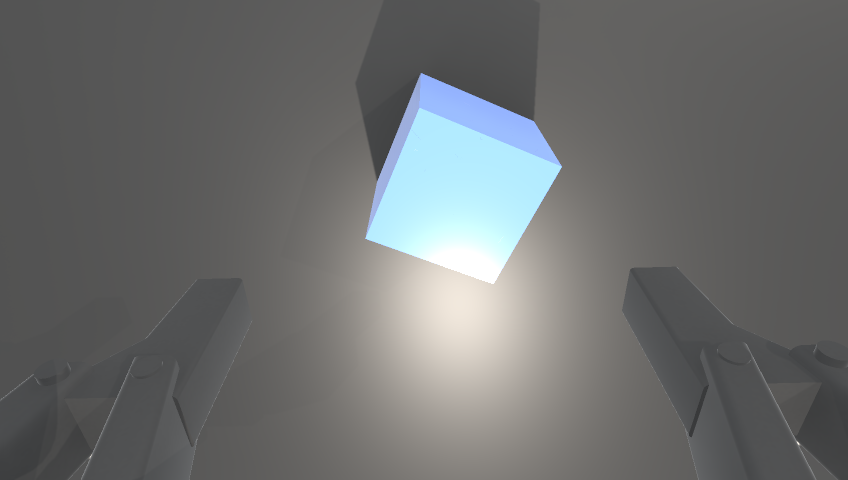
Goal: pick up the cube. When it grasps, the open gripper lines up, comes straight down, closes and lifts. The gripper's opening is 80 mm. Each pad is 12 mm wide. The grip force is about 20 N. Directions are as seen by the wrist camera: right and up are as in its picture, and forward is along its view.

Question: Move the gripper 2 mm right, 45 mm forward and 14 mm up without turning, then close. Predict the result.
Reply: It's held firmly, and lifts cleanly.
